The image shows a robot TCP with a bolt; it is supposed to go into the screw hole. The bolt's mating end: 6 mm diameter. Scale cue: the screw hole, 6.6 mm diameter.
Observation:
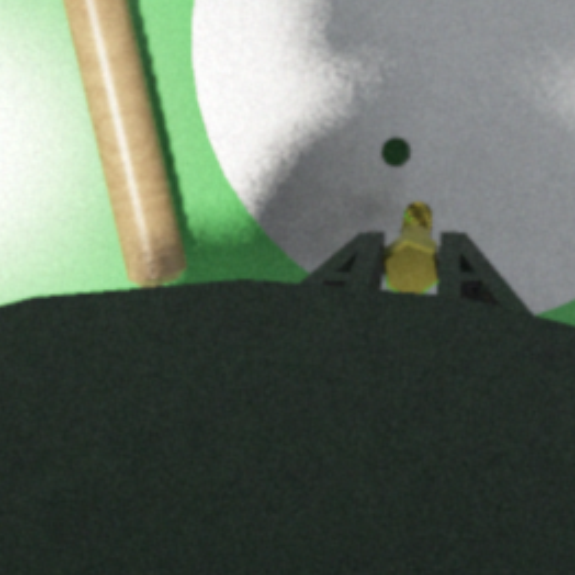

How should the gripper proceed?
Swing the bolt's tail end 16 deg right and 9 deg toward the top of the picture, pivoting on its tip. Move the bolt 1.8 mm left and 12.0 mm toward the top of the picture. Then slide it straight in.
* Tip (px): (418, 214)
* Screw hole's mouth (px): (396, 152)
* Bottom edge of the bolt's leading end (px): (418, 228)
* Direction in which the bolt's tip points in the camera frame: [0.00, -0.26, 0.96]
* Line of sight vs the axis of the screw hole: 13 deg
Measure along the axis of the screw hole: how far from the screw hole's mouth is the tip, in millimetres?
Can't tell exactly when looking along the axis: roughly 7 to 27 mm. A look from the side would settle it.
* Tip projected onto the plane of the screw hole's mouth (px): (404, 207)
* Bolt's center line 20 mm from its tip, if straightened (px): (444, 229)
